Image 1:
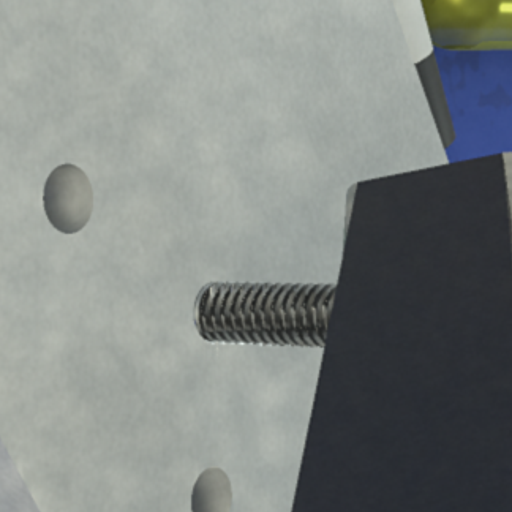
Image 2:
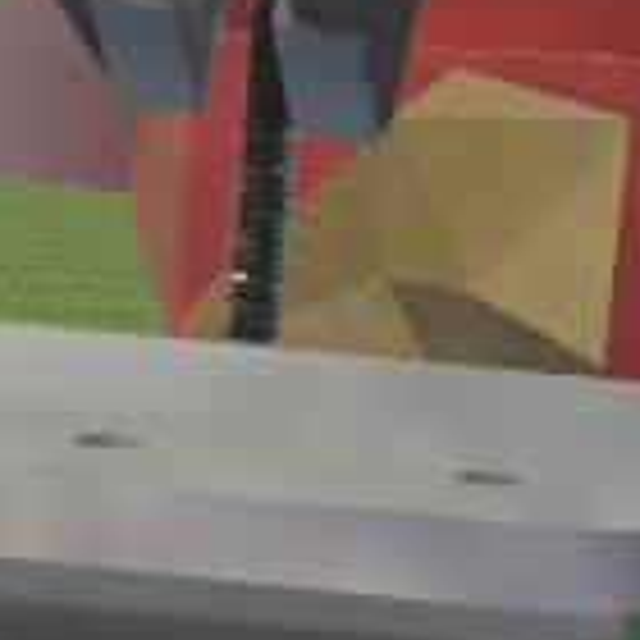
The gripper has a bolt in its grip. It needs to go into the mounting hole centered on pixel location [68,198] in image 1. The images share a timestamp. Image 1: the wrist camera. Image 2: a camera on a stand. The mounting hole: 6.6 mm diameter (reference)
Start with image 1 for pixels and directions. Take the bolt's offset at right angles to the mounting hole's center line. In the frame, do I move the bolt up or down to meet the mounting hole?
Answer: up
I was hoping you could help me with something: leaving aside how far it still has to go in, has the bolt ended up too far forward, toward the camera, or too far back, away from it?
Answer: back
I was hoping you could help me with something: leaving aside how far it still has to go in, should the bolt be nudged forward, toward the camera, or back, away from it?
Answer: forward
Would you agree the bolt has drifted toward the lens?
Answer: No
